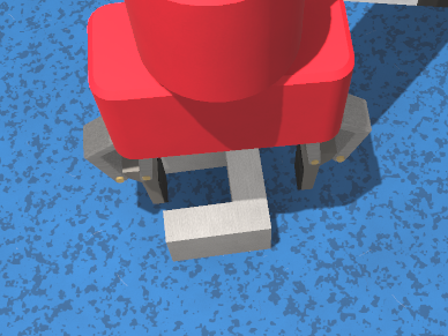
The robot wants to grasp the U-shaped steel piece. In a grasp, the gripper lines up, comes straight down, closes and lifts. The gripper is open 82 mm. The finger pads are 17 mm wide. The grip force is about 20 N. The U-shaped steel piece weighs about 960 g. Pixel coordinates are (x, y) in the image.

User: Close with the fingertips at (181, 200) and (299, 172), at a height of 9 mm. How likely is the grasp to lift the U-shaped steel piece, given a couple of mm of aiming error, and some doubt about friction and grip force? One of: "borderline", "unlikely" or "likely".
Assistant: likely
